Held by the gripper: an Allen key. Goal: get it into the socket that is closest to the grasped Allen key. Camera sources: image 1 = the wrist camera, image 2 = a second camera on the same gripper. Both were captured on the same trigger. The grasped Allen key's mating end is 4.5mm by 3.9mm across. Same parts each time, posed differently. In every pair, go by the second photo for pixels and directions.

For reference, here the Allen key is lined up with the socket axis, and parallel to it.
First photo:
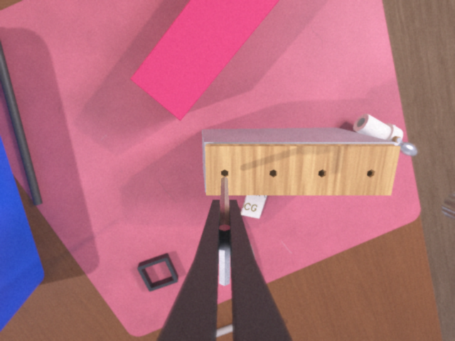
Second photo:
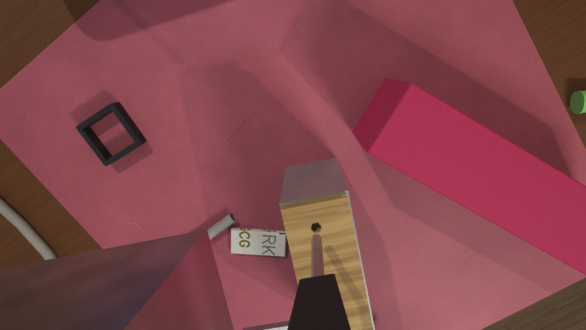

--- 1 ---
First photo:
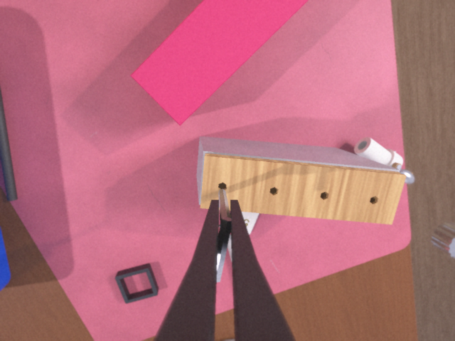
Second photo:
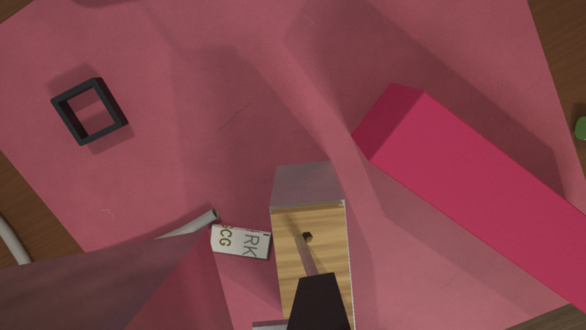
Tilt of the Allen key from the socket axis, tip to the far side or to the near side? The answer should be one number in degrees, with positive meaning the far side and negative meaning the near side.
1
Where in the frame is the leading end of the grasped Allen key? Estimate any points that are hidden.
[299, 238]

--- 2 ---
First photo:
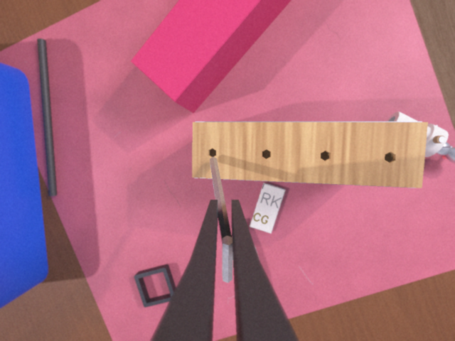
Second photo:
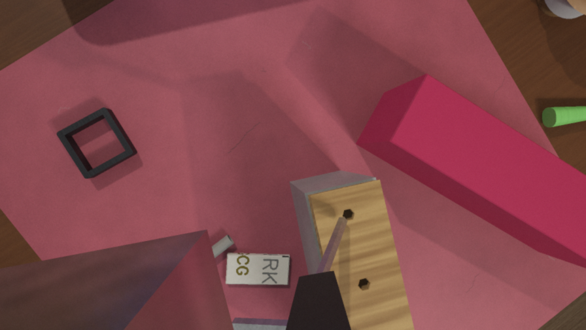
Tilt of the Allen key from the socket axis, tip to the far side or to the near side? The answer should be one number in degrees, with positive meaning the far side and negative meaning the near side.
17
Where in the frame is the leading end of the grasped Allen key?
[342, 220]

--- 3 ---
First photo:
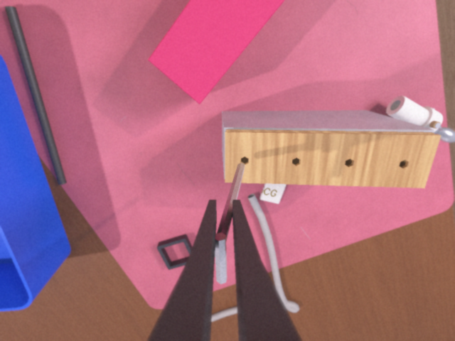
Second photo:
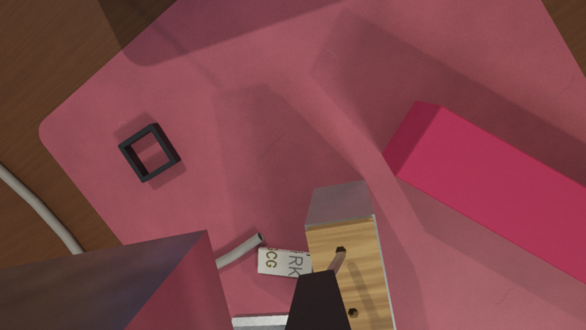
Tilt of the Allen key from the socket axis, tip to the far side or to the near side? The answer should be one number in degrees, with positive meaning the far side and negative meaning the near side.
4
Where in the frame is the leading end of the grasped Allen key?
[341, 256]
